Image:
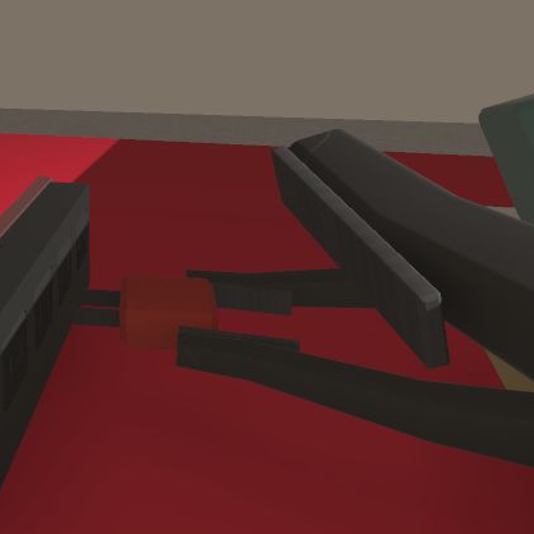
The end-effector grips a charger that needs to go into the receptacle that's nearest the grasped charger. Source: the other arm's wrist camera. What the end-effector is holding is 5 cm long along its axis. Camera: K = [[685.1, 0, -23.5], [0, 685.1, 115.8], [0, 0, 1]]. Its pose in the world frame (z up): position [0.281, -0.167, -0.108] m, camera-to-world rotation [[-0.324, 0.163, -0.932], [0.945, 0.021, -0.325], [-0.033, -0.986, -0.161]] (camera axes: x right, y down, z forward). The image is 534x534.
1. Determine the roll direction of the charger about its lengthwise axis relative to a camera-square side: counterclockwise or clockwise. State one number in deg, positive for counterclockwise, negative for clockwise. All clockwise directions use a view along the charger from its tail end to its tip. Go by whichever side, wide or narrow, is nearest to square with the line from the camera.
32

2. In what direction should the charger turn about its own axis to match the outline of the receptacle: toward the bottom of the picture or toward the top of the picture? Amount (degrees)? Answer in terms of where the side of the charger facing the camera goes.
up, 8 degrees

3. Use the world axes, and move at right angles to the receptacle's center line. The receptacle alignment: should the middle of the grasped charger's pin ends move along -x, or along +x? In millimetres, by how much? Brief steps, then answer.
Move toward the bottom of the picture ≈ 1.8 mm, along [0.43, 0.00, -0.90]
Move to the far side ≈ 0.9 mm, along [-0.90, 0.00, -0.43]
x: 1.8 × 0.43 + 0.9 × -0.9 = 0.0 mm
Final answer: 0.0 mm

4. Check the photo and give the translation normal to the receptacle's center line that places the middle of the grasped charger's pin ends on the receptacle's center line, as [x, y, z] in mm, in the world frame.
[0.0, 0.0, -2.0]

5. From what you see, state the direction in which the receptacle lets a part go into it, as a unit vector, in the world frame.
[0.00, -1.00, 0.00]

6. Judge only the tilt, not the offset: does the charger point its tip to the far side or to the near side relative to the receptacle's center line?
near side

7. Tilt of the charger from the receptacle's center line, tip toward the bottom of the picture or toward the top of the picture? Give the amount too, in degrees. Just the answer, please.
down, 3 degrees

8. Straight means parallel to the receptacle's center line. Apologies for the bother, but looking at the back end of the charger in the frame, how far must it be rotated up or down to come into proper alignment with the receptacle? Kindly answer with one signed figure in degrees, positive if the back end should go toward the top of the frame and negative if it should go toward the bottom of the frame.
-3°
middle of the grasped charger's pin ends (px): [75, 305]
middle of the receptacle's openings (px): [43, 307]
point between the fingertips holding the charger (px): [182, 313]
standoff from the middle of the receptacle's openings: 12.0 mm
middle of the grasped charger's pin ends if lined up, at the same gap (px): [75, 310]
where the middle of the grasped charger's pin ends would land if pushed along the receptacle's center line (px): [43, 302]
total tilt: 5 degrees
